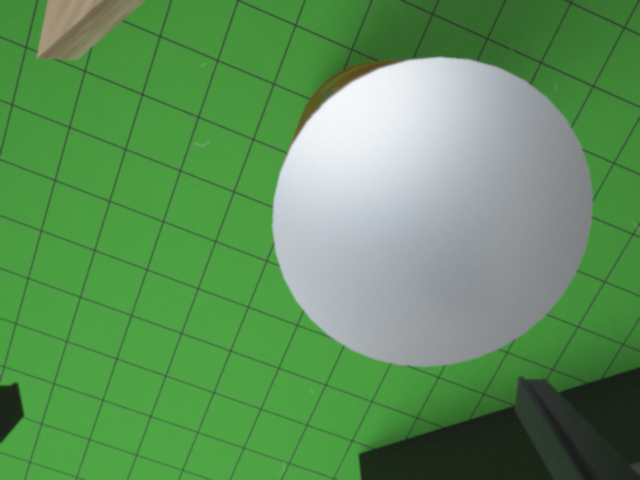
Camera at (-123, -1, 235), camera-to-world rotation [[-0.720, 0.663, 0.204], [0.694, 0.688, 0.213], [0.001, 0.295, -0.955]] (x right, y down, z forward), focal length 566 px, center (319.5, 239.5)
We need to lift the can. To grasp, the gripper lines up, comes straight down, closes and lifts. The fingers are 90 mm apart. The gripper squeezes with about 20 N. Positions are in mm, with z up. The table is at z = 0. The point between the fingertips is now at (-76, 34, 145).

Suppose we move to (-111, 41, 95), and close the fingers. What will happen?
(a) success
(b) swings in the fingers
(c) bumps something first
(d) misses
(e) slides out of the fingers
a

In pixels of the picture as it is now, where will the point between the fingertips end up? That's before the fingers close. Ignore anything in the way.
(400, 226)

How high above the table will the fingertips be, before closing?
95 mm

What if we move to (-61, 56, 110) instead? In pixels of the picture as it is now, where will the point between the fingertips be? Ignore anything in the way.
(300, 411)

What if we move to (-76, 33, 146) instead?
(264, 398)
